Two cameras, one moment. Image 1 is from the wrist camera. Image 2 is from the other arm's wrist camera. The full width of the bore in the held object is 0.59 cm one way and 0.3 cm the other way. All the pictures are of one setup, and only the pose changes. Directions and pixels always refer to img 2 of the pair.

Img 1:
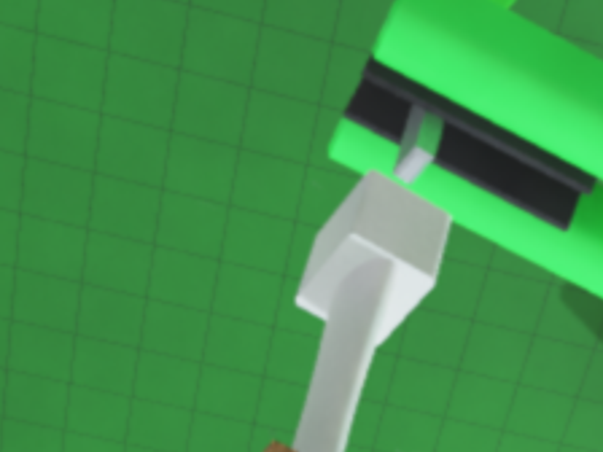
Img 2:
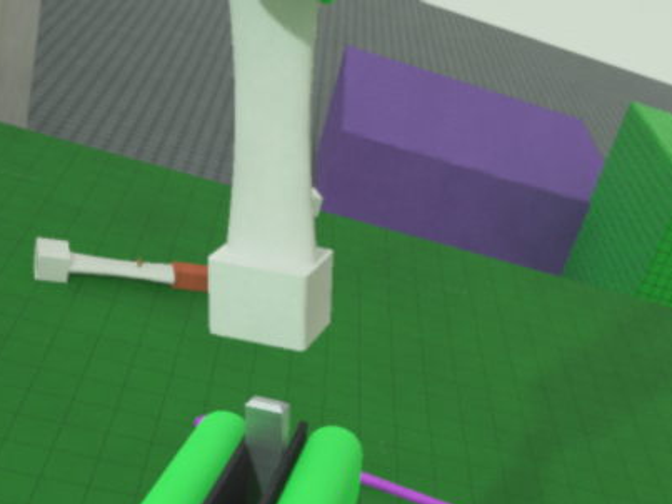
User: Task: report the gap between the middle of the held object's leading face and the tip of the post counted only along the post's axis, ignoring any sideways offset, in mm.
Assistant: 10.6

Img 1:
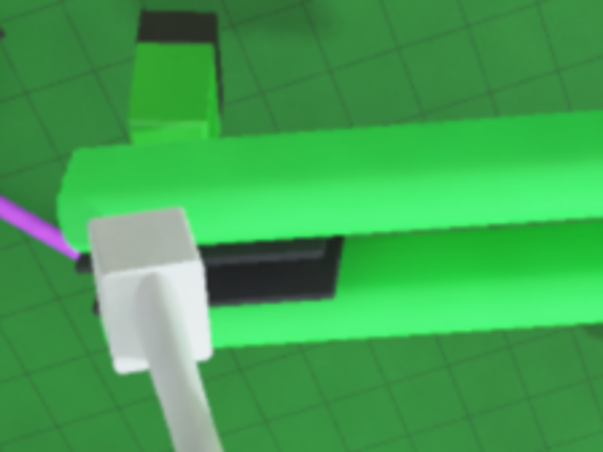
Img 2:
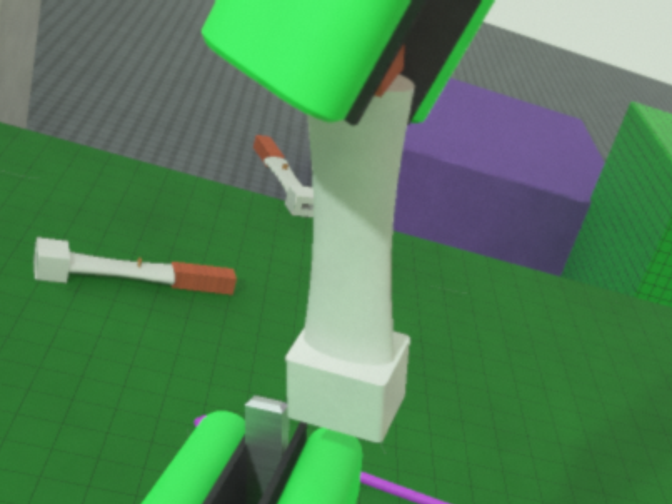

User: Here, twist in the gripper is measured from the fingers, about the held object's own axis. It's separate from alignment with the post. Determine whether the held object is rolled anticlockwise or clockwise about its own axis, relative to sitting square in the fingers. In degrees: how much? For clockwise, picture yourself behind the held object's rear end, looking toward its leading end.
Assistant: 2 deg anticlockwise

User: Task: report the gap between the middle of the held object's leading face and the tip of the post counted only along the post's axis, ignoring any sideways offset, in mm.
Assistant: 1.8

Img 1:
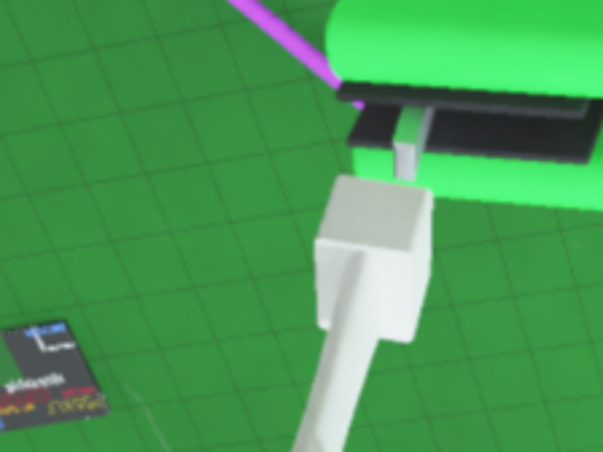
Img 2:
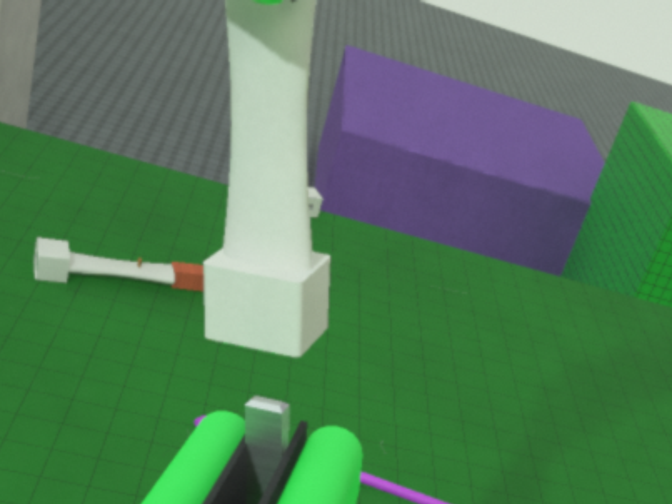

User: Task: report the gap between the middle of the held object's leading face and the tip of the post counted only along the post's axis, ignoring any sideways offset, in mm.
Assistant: 10.4
